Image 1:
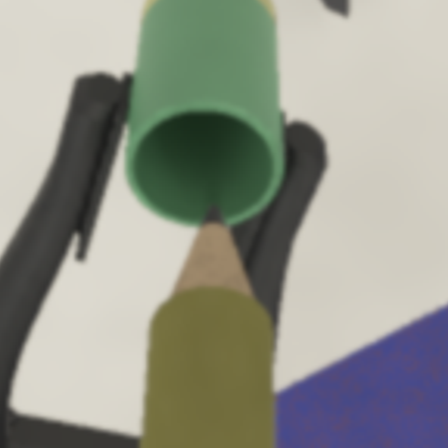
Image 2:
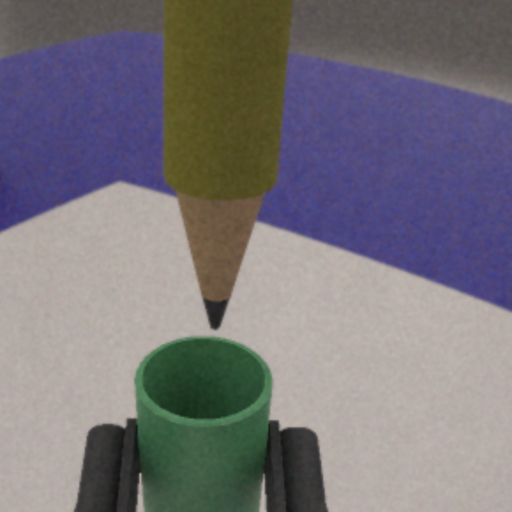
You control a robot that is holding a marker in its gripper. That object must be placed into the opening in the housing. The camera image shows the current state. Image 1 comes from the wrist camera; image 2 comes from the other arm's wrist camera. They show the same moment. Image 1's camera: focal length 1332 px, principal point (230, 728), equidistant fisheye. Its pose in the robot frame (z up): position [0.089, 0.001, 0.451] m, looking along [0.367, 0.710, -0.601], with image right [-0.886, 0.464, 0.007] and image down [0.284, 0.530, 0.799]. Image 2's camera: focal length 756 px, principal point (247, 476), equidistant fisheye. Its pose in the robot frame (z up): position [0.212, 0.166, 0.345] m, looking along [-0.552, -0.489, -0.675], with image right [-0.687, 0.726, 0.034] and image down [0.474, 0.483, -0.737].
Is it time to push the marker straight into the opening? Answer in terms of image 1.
Yes. It's lined up and straight, so guide it straight in.
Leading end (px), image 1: (213, 208)
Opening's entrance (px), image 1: (203, 168)
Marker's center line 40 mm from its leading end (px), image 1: (209, 398)
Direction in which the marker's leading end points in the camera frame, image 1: [0.01, -0.86, 0.52]
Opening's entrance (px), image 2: (203, 376)
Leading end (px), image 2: (215, 327)
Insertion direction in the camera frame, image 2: [-0.05, 0.67, 0.74]
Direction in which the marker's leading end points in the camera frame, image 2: [-0.05, 0.67, 0.74]
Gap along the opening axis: 11 mm
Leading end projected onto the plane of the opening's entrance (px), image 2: (213, 375)
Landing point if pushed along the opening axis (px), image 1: (214, 168)
